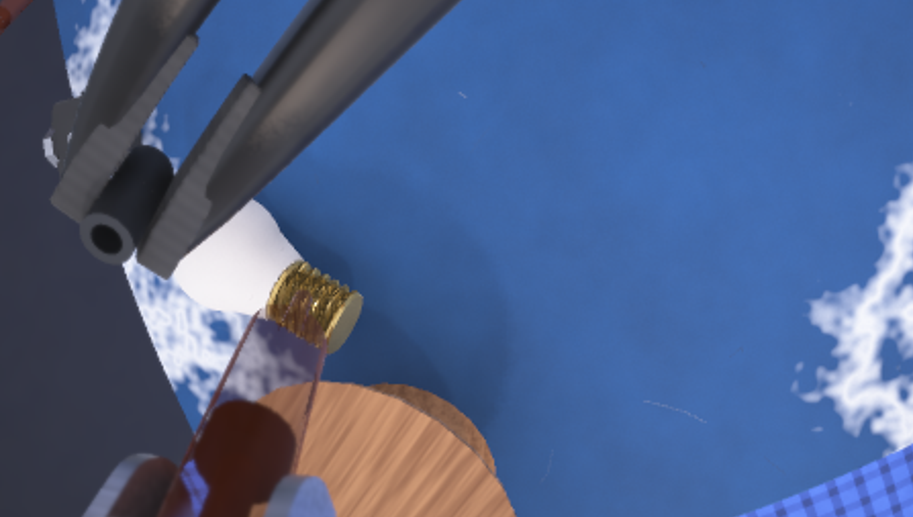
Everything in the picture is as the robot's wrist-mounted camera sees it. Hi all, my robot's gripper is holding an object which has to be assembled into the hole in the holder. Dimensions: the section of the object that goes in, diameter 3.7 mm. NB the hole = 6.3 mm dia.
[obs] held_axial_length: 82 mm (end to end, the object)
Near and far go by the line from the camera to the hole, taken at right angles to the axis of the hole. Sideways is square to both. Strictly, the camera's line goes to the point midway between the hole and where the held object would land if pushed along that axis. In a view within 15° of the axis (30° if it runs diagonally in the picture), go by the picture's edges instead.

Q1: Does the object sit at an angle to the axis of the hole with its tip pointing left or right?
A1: right
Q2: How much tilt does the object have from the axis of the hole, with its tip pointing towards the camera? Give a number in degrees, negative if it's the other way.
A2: -12
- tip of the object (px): (303, 297)
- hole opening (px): (106, 239)
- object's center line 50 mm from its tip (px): (228, 503)
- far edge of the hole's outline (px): (103, 252)
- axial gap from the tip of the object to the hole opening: 2.1 mm
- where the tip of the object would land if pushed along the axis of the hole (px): (305, 288)
